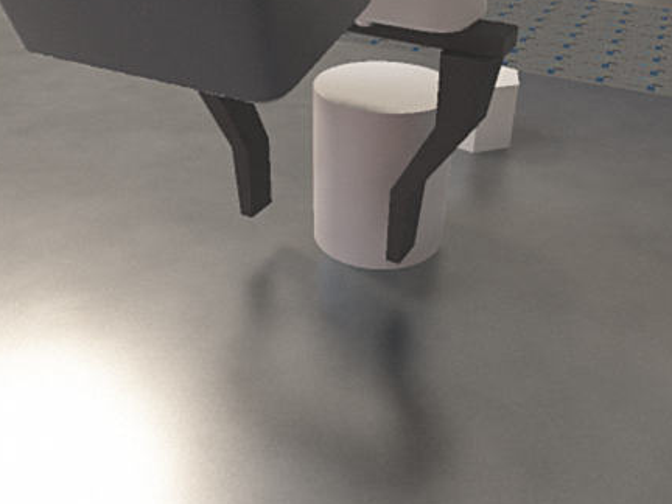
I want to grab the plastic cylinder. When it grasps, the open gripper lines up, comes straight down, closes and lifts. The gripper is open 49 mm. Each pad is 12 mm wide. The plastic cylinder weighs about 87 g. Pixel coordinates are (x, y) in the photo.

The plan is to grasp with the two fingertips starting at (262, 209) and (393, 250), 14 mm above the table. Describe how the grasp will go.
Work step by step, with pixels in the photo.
Way in: clear.
The fingers overlap it by 42 mm from their tips.
They only catch its edge, so the first finger pushes it aside.
Answer: A finger catches its edge, and pushes it aside.
